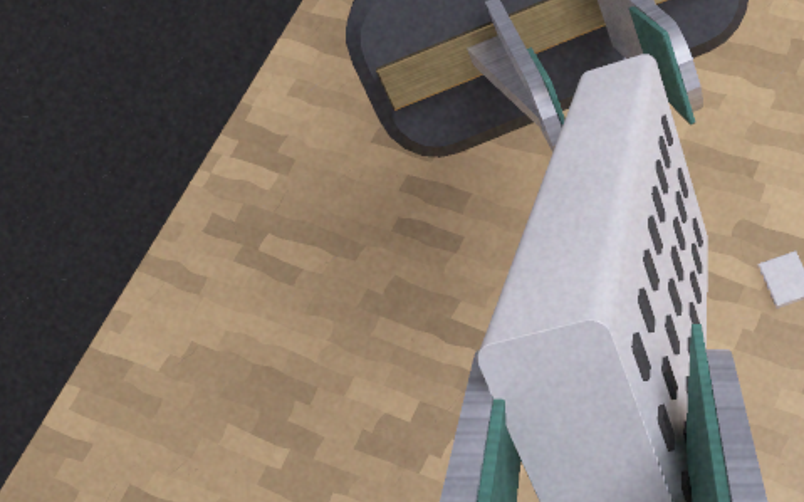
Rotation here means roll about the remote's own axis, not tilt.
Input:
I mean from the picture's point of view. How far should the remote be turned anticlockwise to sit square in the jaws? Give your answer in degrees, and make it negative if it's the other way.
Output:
-18

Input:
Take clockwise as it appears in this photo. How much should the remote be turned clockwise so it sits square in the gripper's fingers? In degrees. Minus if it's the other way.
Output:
18
